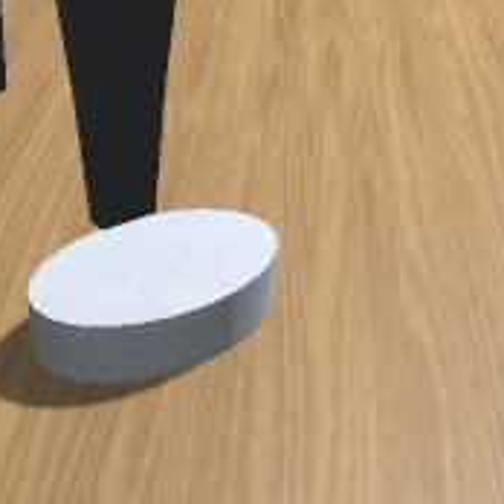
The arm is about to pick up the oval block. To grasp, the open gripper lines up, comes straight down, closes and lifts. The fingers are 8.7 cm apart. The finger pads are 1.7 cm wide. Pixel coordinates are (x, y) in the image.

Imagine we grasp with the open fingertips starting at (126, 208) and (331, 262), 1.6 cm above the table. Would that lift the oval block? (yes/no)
no
